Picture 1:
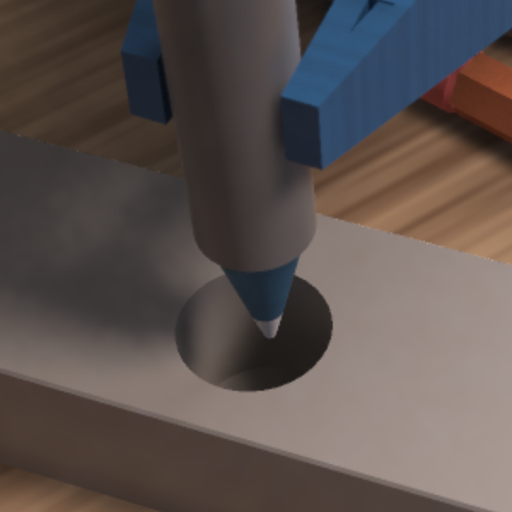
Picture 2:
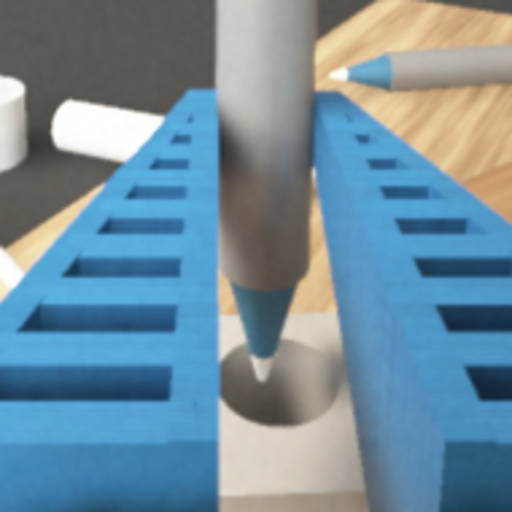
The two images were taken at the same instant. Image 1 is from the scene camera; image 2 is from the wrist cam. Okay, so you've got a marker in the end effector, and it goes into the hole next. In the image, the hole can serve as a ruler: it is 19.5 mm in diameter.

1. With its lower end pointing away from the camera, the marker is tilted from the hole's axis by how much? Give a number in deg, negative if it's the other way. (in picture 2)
0.0
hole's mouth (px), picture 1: (253, 328)
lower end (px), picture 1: (270, 333)
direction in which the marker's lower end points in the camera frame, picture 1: [0.00, 0.63, 0.78]
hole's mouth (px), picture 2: (276, 379)
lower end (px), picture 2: (262, 377)
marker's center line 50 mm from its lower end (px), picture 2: (266, 78)
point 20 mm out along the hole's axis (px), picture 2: (278, 265)
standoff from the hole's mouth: 0 mm
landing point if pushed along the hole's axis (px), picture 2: (262, 378)
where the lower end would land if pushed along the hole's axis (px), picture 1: (270, 334)
